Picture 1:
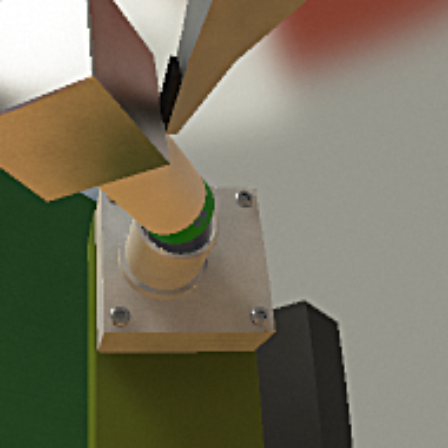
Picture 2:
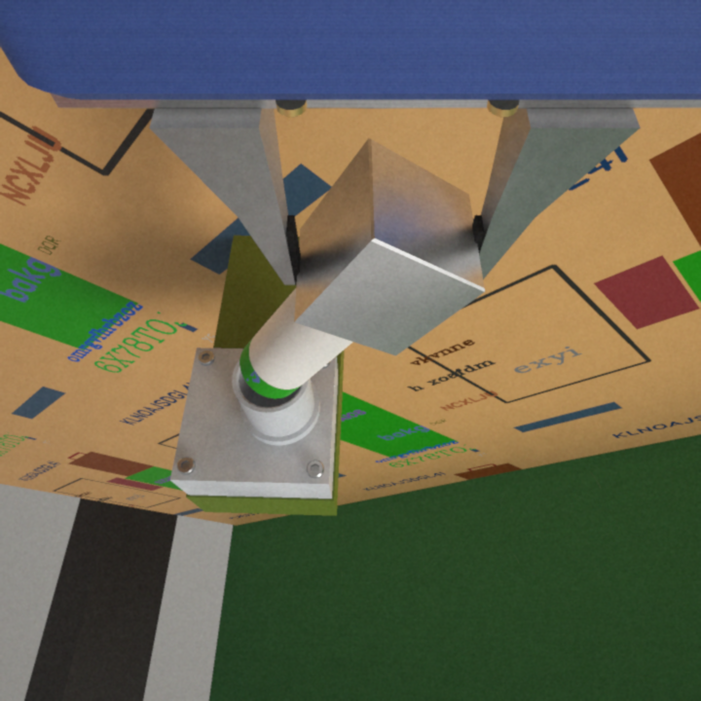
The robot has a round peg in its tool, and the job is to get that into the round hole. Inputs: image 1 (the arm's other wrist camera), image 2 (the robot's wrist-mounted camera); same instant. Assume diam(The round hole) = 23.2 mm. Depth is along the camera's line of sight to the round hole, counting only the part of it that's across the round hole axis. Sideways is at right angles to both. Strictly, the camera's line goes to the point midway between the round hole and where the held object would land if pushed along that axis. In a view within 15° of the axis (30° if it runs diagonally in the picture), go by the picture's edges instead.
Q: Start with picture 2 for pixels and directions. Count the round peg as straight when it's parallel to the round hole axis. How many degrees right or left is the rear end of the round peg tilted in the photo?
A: 31.1° right.
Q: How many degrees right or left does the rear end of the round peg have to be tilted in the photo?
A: 31.1° left.
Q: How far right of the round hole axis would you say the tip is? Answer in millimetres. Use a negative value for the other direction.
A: 0.1
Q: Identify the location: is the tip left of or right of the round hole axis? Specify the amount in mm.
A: Right, 0.1 mm
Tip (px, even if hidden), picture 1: [181, 211]
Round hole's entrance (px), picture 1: [178, 219]
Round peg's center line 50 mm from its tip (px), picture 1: [107, 132]
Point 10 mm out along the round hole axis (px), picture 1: [184, 203]
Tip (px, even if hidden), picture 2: [268, 370]
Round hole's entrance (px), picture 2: [270, 376]
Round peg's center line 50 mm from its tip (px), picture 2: [342, 297]
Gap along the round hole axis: 5.3 mm
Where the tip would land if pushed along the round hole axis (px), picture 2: [270, 376]
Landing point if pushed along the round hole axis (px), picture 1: [178, 219]
